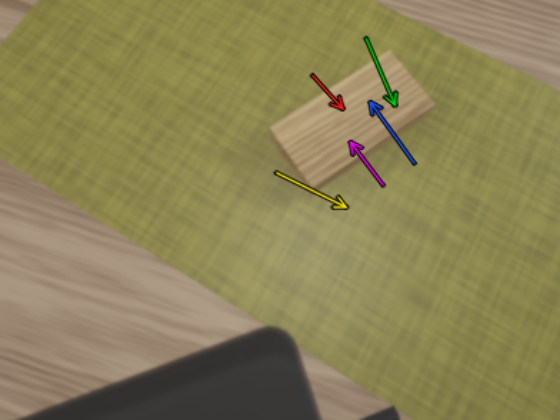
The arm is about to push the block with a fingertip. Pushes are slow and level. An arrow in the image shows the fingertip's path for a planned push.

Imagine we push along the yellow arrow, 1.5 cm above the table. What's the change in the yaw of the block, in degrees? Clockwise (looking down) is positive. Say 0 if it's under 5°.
-22
